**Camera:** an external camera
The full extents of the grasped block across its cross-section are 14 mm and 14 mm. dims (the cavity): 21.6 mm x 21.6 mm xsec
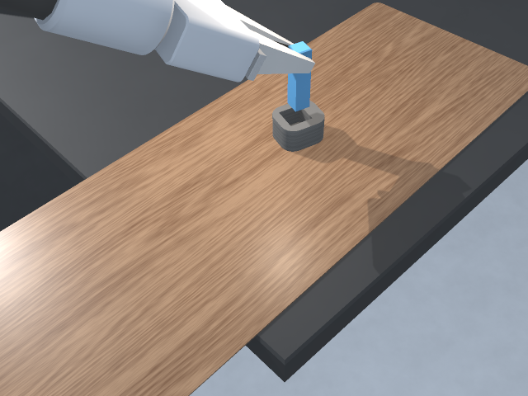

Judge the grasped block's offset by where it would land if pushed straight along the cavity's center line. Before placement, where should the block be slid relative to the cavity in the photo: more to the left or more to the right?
It should be slid more to the left.
